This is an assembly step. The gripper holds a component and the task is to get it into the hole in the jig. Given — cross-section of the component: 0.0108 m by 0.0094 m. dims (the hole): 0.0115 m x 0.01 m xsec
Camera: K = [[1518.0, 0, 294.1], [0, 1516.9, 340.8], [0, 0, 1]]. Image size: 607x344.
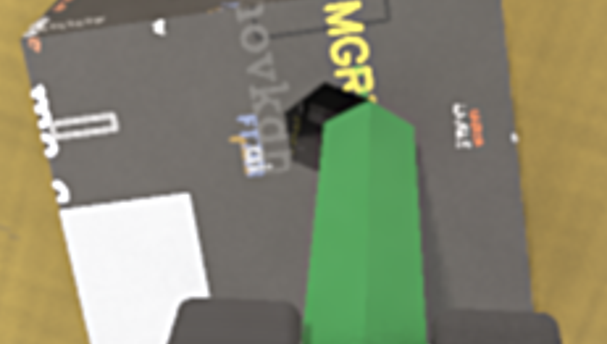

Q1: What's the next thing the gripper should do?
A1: Roll the component 10.3° counterclockwise, as seen from its rear end. Move the component 4.0 mm left. Then slide it straight in.
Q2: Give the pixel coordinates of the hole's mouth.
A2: [332, 131]
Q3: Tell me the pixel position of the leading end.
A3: [368, 149]
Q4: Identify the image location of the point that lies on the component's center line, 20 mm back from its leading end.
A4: [366, 219]
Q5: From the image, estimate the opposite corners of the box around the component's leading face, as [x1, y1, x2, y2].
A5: [323, 103, 413, 194]
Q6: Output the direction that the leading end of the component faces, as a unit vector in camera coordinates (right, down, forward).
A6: [0.05, -0.44, 0.89]
